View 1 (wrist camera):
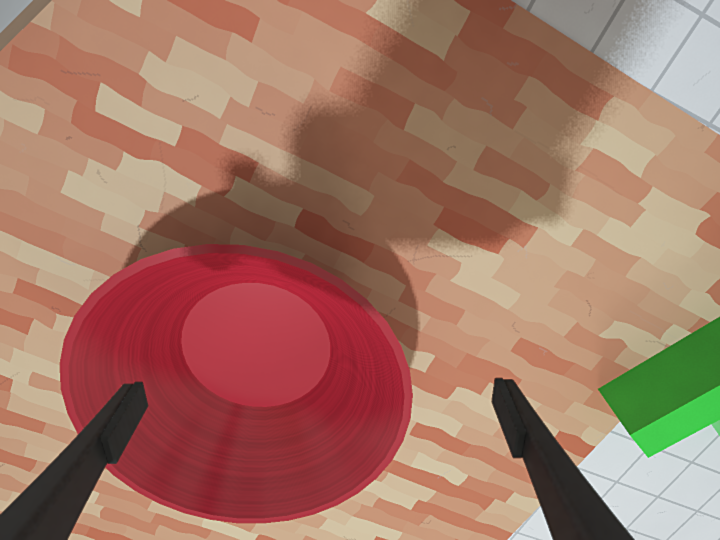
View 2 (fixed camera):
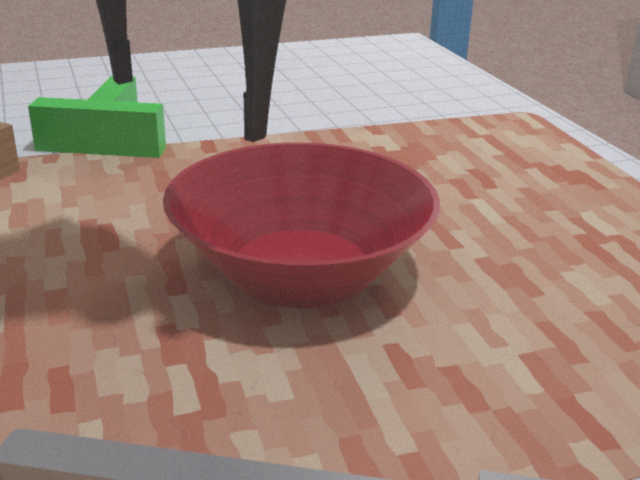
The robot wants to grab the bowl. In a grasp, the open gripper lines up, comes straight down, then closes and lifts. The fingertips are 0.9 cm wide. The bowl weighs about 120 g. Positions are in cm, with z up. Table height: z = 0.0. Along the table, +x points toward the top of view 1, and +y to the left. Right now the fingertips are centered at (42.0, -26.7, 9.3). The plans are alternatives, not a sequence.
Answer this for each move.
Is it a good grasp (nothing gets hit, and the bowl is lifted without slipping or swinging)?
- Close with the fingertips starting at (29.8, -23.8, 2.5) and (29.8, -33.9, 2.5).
No
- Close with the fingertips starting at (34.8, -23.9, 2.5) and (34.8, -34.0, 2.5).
No
